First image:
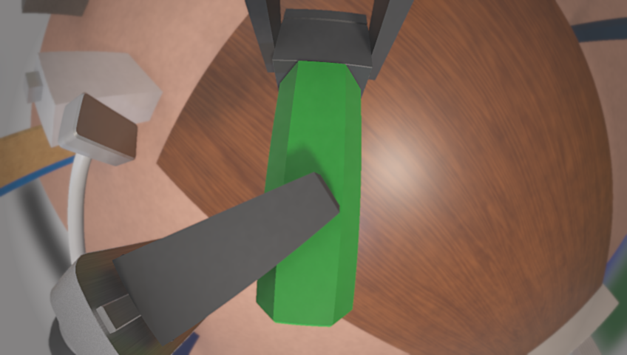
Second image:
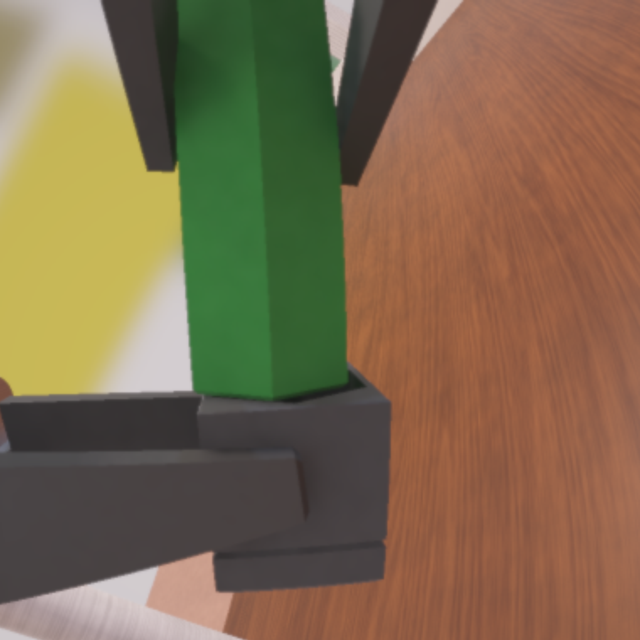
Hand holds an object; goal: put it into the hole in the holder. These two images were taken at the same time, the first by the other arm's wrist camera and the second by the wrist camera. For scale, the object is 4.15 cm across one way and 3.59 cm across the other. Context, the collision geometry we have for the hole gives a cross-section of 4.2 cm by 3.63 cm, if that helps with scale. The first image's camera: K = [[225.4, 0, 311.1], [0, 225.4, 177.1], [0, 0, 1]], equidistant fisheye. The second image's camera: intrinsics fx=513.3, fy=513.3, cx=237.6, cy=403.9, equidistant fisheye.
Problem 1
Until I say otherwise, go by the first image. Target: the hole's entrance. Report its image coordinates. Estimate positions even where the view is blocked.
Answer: (320, 88)

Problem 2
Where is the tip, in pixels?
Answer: (320, 83)

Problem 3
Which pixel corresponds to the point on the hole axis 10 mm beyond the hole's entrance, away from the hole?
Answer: (319, 103)

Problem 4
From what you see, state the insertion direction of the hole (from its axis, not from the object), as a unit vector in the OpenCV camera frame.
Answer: [0.08, -0.97, 0.24]

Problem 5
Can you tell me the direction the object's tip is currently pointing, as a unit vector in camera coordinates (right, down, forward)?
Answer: [0.07, -0.97, 0.23]

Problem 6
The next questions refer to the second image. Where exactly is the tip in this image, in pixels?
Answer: (268, 381)

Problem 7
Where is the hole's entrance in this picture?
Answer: (286, 382)

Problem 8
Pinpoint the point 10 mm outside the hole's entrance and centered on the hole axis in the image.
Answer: (284, 342)

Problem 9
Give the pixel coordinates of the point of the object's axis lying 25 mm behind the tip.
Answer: (264, 280)

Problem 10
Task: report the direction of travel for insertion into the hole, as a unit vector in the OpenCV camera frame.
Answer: [0.07, 0.96, 0.26]

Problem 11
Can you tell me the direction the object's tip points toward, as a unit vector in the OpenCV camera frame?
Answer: [0.05, 0.96, 0.26]

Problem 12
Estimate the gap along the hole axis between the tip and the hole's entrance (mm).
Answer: 0 mm

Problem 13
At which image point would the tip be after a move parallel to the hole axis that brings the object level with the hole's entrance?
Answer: (268, 383)

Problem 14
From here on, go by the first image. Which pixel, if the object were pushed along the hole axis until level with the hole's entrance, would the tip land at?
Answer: (320, 82)

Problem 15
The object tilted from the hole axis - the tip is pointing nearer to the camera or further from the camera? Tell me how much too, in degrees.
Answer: nearer, 1°

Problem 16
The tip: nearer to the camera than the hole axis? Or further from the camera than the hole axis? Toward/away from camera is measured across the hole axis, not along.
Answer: nearer

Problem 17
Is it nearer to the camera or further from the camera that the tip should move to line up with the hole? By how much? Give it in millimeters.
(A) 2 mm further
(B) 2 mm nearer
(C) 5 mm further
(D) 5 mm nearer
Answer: C

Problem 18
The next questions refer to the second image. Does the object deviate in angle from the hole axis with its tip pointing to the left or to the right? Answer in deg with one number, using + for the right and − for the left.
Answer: -1

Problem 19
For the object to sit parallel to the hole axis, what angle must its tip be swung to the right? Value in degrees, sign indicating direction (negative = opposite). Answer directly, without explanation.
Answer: 1
